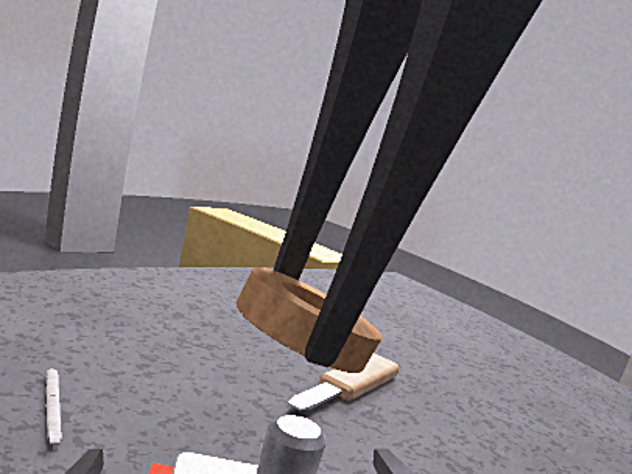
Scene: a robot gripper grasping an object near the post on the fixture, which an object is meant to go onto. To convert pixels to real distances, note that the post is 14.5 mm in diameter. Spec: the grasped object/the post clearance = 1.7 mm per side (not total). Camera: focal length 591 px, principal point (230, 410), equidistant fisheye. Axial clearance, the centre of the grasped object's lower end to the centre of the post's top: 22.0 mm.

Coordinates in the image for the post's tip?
(299, 426)
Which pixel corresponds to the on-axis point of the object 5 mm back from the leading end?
(310, 315)
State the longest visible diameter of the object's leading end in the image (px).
144 px
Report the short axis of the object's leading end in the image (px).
31 px
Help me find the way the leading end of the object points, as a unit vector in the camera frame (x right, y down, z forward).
[-0.43, 0.82, 0.38]
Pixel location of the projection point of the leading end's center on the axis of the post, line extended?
(323, 340)
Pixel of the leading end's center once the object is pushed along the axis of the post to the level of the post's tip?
(277, 421)
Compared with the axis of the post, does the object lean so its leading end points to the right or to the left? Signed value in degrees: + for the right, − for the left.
-13.5
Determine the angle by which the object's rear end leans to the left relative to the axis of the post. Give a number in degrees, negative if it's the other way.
-13.5
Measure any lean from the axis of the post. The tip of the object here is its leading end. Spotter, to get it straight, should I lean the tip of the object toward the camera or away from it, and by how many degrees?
Away from the camera, 5.6°
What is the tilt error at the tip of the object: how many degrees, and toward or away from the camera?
5.6° toward the camera
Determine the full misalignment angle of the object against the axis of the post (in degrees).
14.6 degrees
